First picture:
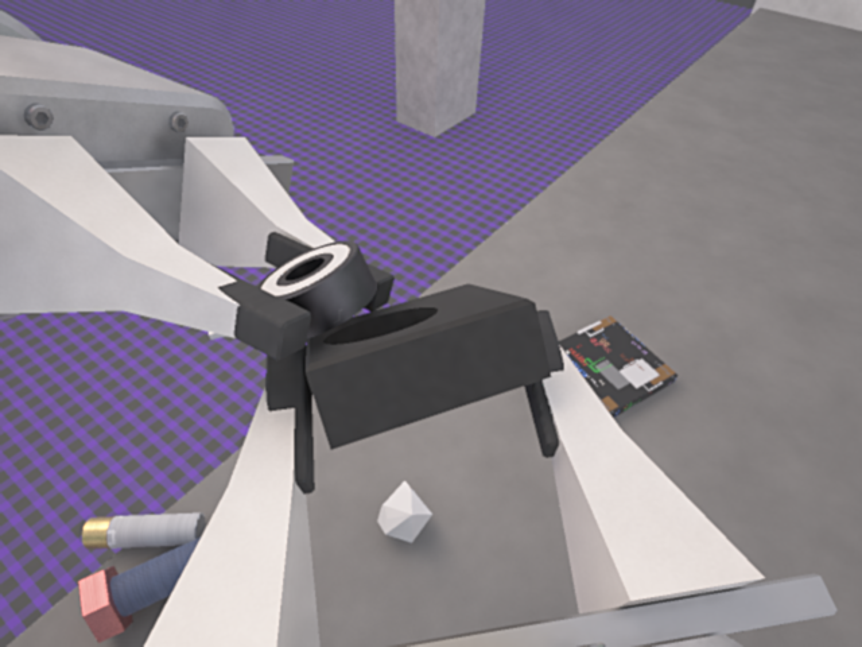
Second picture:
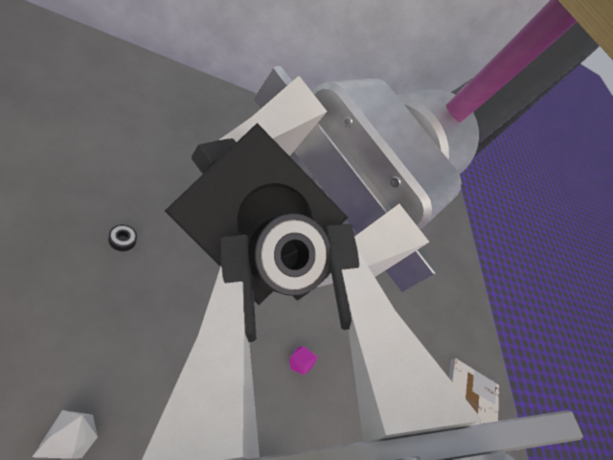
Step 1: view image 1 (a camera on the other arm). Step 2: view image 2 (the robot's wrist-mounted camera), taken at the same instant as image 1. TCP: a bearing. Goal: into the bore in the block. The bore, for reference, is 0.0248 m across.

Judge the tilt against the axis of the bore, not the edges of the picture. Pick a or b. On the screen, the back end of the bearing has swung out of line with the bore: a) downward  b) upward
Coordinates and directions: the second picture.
b

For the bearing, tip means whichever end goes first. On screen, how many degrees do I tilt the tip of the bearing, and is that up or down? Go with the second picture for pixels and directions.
2°, up

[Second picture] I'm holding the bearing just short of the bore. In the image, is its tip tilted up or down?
Down

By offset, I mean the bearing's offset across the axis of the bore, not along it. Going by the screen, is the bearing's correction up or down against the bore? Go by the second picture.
The correction is up on the screen.

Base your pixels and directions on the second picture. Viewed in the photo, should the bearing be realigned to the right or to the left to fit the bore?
Left

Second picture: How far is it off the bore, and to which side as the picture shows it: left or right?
3 mm to the right

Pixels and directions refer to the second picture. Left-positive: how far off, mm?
-3 mm

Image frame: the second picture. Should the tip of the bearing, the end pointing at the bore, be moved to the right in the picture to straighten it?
Yes
